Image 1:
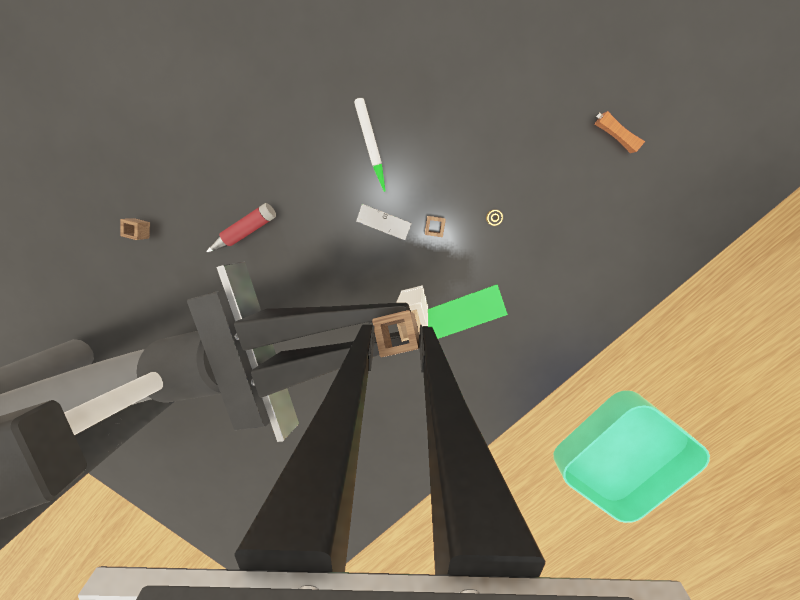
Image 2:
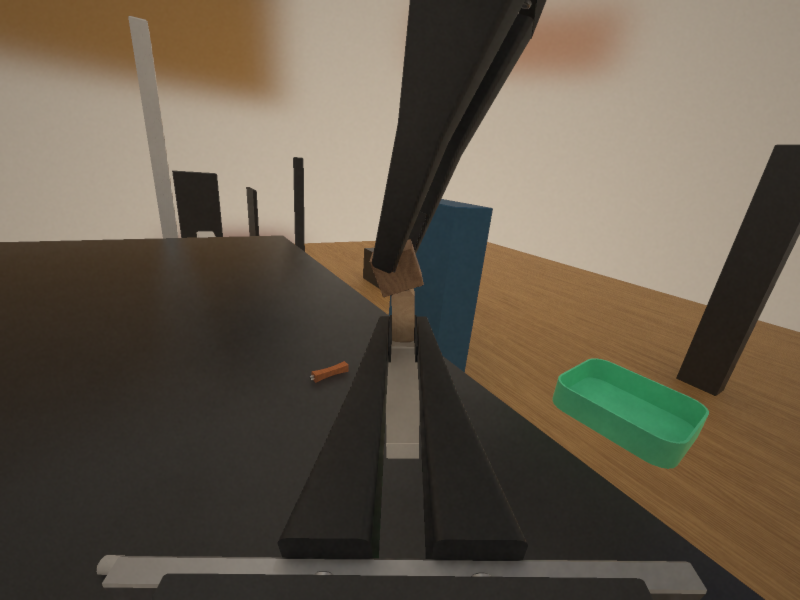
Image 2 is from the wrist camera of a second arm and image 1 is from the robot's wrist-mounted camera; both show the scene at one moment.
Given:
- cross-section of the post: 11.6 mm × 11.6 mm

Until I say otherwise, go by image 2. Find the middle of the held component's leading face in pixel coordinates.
(403, 284)

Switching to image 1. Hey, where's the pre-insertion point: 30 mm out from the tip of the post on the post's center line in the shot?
(405, 347)

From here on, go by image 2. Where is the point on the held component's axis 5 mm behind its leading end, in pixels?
(399, 275)

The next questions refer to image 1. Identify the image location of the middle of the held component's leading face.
(401, 334)

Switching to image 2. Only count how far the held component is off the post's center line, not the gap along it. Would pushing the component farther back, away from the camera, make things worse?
No

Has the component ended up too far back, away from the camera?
No

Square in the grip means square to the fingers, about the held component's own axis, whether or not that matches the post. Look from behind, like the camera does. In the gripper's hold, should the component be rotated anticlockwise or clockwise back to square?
It should be rotated clockwise by 14.6 degrees.

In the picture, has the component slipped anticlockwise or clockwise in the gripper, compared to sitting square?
anticlockwise

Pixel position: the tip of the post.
(403, 288)

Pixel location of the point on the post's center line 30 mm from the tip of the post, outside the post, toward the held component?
(403, 230)

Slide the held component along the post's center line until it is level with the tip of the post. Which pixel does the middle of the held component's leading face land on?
(403, 291)

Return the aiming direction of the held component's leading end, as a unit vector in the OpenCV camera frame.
[0.31, 0.89, 0.34]

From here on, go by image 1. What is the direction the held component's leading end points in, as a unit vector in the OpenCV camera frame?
[0.18, 0.13, 0.98]

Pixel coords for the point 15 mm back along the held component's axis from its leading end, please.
(396, 333)

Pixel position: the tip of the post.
(408, 331)

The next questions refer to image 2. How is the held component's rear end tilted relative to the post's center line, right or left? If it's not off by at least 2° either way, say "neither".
left

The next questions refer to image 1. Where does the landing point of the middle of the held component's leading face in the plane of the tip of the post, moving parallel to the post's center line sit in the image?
(401, 332)
